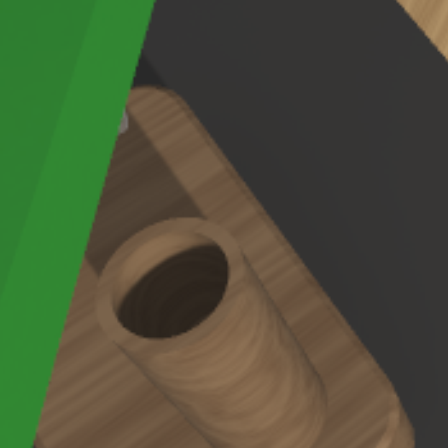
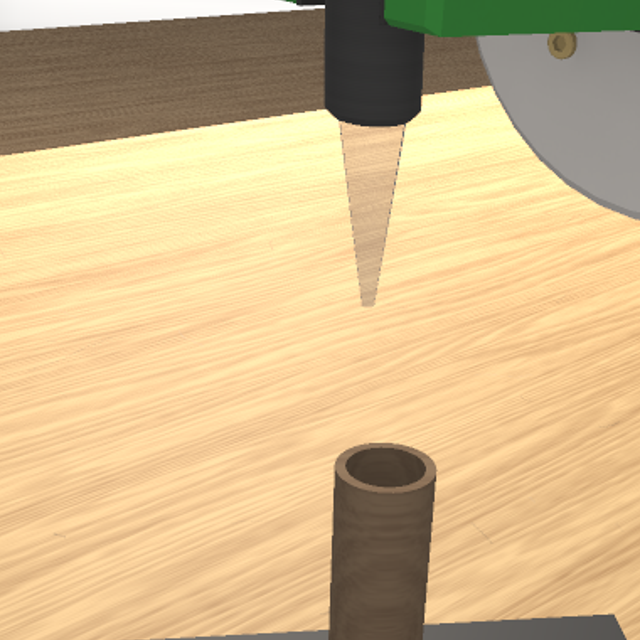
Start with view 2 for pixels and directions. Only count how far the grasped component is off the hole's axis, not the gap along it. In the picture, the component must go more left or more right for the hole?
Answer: More right

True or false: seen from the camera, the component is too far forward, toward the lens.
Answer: True

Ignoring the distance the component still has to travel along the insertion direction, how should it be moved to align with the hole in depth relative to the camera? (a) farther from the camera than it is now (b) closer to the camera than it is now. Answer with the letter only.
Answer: a
